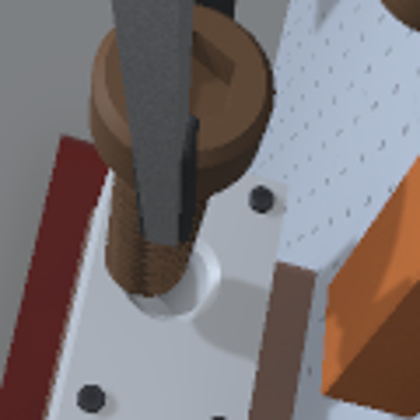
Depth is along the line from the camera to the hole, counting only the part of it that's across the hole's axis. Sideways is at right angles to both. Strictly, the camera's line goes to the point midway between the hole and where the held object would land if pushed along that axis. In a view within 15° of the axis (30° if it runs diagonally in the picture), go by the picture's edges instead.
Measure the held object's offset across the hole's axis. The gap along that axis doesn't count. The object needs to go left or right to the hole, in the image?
Right
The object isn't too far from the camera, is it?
No, it isn't.
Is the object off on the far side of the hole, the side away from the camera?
No
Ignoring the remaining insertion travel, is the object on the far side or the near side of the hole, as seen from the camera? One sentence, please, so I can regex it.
It is on the near side.
